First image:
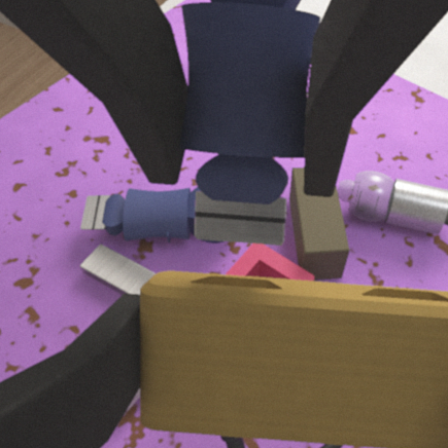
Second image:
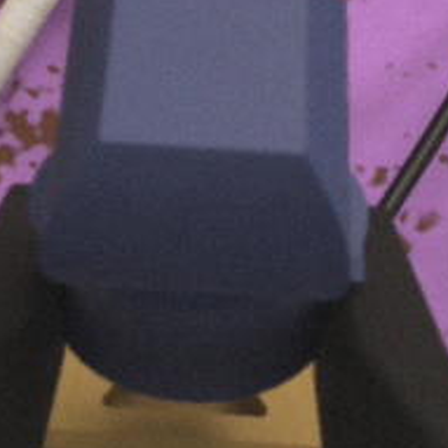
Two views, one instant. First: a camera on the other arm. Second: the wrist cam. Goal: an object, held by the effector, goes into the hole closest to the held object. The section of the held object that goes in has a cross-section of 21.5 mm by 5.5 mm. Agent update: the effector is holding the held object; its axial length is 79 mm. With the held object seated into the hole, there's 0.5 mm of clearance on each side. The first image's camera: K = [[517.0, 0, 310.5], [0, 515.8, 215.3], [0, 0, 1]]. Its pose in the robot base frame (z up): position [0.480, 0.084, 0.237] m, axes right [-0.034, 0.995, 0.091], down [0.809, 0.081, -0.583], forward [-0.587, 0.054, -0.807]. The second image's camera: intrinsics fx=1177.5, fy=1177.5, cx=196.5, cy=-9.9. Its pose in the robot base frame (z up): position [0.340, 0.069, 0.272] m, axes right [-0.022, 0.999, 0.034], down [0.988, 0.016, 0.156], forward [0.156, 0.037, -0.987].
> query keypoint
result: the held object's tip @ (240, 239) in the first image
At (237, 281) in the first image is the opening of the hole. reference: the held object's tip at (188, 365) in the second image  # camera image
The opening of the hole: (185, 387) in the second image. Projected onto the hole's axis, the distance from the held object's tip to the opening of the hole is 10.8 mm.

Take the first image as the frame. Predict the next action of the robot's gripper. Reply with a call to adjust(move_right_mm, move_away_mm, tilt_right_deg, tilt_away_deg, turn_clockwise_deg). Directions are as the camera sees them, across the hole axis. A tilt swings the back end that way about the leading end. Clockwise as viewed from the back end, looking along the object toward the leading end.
adjust(-0.3, 0.1, 0, 0, 0)
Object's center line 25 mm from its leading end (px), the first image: (245, 136)
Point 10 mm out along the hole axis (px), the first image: (239, 242)
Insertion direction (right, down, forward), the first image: [-0.07, 0.98, 0.20]
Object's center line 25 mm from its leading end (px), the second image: (192, 302)
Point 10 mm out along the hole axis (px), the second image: (186, 367)
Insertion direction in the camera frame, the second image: [-0.02, 0.55, 0.84]
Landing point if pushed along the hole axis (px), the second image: (187, 388)
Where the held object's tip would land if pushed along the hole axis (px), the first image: (238, 281)
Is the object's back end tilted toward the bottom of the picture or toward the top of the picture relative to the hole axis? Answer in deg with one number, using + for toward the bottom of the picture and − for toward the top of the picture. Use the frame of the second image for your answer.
0
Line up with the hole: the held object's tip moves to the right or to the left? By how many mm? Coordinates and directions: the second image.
Left, 0.3 mm
